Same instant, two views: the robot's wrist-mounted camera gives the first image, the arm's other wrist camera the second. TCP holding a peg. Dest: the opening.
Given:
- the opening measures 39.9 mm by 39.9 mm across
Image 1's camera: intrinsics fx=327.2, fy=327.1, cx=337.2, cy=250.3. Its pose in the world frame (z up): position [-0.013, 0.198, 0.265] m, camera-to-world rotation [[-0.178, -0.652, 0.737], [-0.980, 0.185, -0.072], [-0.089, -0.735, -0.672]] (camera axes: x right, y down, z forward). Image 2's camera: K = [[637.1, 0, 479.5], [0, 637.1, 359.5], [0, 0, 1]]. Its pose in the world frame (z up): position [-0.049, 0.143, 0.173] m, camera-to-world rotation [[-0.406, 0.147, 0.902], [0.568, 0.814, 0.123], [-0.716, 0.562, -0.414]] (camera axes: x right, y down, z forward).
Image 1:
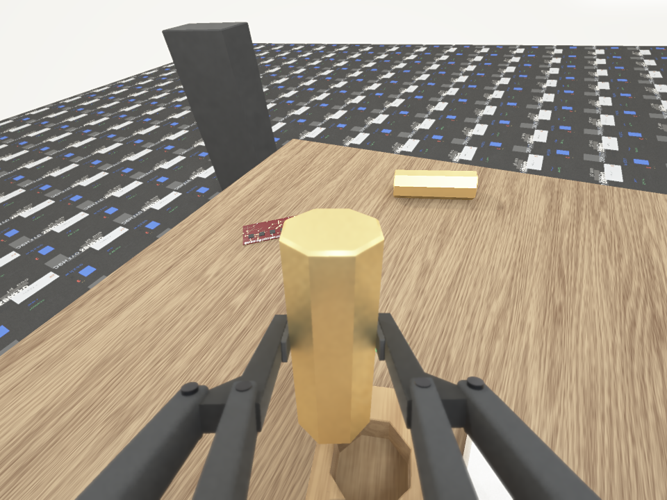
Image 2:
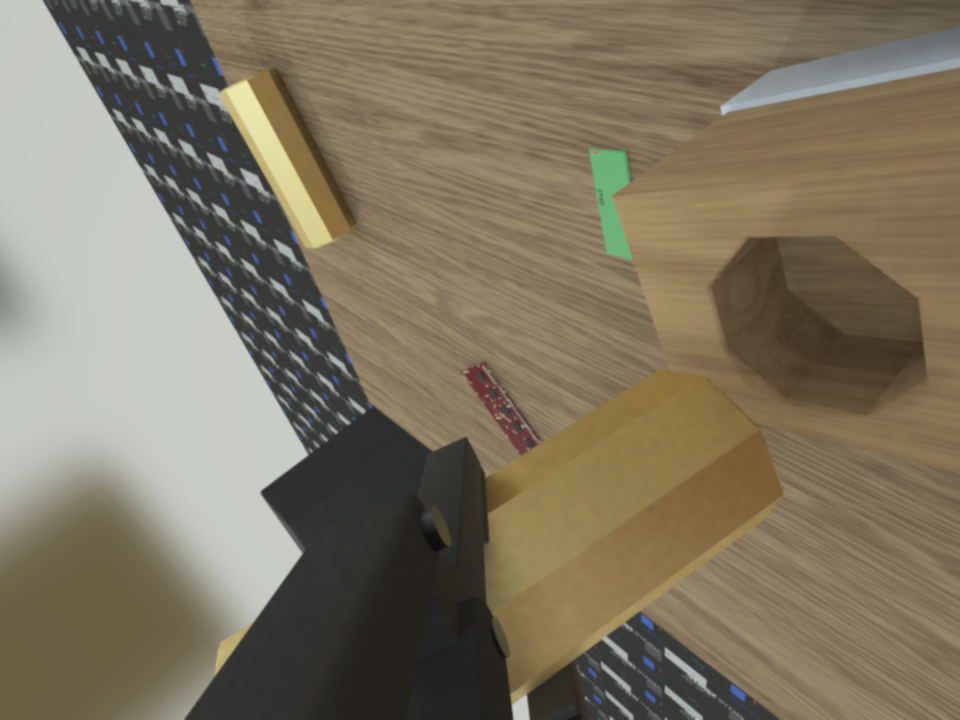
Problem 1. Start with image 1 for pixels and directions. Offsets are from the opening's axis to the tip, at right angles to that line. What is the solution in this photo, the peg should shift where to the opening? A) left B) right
B
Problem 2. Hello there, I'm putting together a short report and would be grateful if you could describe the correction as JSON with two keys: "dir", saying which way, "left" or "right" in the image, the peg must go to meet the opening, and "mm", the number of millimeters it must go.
{"dir": "right", "mm": 14.5}
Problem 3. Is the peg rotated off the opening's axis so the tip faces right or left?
left
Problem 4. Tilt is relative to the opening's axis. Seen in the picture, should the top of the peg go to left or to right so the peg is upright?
left
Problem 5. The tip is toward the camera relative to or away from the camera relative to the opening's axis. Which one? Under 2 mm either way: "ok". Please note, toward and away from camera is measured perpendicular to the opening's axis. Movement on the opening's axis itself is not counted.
away
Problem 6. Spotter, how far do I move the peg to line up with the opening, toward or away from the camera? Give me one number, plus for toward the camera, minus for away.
+21.3 mm
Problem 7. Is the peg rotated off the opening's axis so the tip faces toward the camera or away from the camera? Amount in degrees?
toward, 11°
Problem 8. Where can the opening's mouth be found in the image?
(370, 460)
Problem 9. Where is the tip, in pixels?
(333, 410)
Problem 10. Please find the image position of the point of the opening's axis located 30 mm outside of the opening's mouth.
(369, 440)
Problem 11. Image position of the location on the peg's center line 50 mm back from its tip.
(333, 341)
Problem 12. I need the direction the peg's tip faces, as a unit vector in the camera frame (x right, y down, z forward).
[0.00, 0.86, 0.51]
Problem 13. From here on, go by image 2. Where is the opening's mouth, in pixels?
(806, 329)
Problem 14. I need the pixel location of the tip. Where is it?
(714, 440)
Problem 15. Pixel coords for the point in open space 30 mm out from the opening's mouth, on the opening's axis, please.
(721, 420)
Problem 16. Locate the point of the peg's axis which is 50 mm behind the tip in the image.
(526, 567)
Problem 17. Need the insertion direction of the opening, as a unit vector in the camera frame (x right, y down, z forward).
[0.72, -0.56, 0.41]
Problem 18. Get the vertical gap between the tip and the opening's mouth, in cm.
1.66 cm
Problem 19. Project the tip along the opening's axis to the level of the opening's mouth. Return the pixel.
(754, 396)
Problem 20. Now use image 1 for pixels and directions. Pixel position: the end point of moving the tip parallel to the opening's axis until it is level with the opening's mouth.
(336, 422)
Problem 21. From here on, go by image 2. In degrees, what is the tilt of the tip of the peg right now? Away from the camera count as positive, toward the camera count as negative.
-6°
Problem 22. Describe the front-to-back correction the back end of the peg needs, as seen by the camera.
Leaning toward the camera
